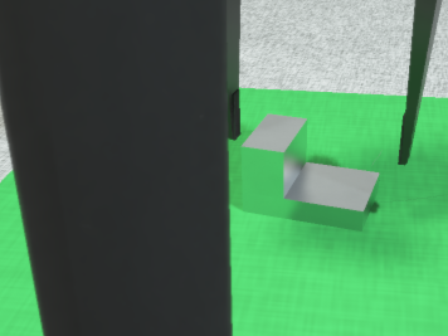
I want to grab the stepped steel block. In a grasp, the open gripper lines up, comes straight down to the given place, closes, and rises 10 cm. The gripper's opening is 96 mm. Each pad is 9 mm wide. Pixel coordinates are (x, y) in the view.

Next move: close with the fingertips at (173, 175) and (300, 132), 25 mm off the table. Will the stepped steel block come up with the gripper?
No
